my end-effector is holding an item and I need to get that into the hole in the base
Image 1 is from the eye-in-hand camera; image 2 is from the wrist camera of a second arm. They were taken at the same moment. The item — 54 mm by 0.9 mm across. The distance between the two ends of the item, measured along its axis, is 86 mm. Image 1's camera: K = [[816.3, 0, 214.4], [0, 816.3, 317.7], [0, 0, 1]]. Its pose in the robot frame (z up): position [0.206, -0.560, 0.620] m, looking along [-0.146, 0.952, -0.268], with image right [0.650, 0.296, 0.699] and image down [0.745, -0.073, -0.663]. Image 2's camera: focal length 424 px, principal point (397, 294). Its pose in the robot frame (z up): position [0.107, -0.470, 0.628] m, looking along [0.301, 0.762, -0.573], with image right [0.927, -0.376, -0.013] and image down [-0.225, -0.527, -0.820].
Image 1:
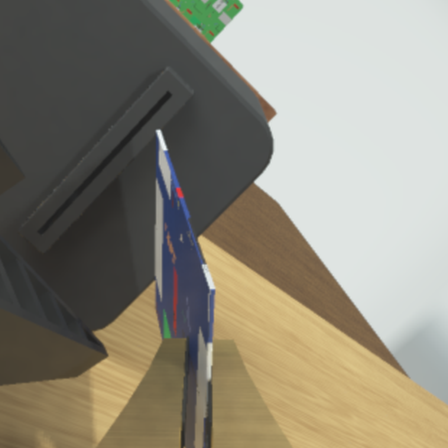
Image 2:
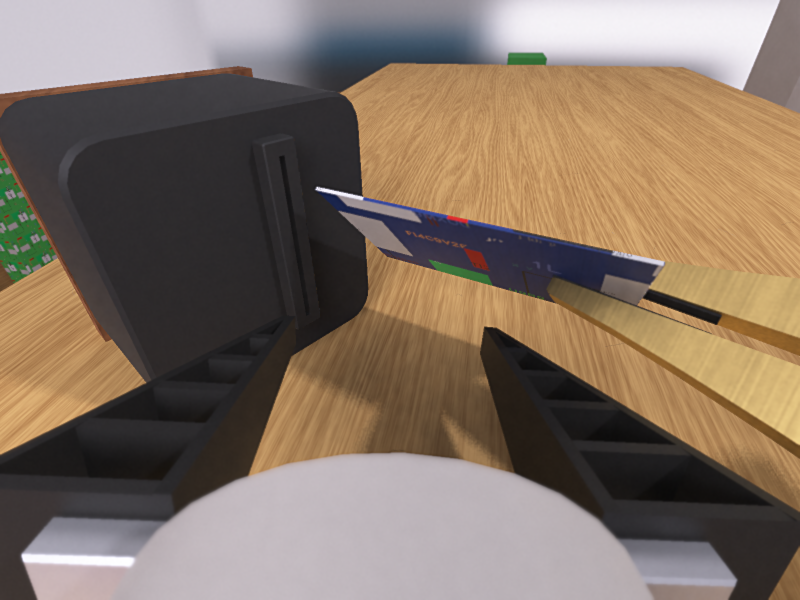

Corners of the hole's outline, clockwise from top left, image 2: (279, 158), (284, 157), (310, 312), (306, 314)

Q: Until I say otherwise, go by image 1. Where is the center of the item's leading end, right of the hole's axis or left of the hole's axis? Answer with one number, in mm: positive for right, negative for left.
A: 14.9

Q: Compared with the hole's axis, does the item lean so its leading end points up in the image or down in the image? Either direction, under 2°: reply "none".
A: Up
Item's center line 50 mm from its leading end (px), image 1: (181, 315)
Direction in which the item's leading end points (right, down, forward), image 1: [-0.17, -0.52, 0.84]
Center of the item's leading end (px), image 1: (157, 223)
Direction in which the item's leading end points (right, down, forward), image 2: [-0.87, -0.27, 0.41]
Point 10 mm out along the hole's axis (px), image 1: (98, 173)
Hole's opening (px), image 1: (102, 165)
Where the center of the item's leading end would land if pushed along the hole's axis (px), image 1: (158, 219)
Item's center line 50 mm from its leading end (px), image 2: (502, 264)

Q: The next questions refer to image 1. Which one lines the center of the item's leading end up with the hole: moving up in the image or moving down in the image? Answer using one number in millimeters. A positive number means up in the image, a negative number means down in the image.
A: 15.4

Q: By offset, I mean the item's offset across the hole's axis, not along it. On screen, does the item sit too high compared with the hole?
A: No
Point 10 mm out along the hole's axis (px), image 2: (316, 255)
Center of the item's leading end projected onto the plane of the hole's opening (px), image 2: (348, 223)
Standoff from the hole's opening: 4.4 mm

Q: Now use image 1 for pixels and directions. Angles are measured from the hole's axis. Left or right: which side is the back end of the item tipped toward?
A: Right

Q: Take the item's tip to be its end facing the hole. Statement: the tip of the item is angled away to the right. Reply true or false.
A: false
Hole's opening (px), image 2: (296, 244)
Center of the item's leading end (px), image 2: (357, 227)

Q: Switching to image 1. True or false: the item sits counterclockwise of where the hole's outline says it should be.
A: True.

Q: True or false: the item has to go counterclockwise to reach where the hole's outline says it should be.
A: False.
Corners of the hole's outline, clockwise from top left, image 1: (166, 92), (171, 96), (43, 234), (38, 230)
